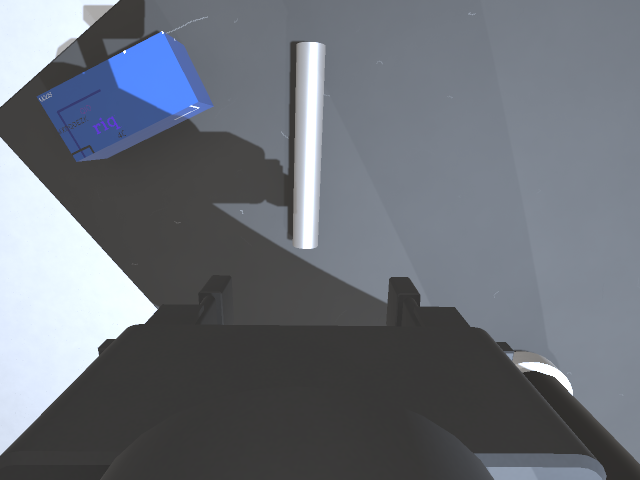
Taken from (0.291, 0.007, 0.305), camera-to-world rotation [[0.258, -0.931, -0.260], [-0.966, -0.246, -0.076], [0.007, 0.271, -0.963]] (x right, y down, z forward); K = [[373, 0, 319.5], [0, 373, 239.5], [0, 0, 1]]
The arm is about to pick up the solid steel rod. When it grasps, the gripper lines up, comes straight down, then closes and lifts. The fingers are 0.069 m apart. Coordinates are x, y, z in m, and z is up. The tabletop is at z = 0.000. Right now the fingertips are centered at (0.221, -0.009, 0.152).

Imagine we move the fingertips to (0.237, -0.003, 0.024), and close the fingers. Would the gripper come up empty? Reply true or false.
true

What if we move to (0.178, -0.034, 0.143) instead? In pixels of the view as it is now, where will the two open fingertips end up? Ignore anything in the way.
(268, 380) and (405, 381)

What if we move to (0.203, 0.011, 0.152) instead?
(183, 325) and (335, 326)

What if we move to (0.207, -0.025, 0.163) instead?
(258, 350) and (419, 351)

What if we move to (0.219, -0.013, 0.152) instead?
(242, 306) and (396, 308)

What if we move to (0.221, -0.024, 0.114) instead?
(276, 277) and (401, 278)

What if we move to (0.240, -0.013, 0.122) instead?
(261, 244) and (395, 246)

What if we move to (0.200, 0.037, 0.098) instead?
(169, 274) and (286, 275)
